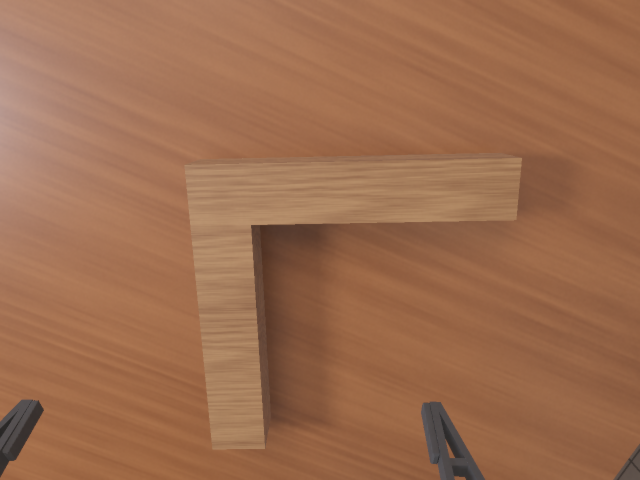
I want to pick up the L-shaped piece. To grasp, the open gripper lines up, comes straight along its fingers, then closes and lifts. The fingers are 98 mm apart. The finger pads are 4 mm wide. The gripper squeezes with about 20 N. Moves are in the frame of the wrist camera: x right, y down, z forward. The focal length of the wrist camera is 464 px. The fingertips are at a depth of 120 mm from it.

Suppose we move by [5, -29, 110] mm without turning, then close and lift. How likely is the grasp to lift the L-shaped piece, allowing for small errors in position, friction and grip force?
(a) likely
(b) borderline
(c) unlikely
a

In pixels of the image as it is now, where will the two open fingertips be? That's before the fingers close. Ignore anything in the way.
[184, 267] and [382, 268]
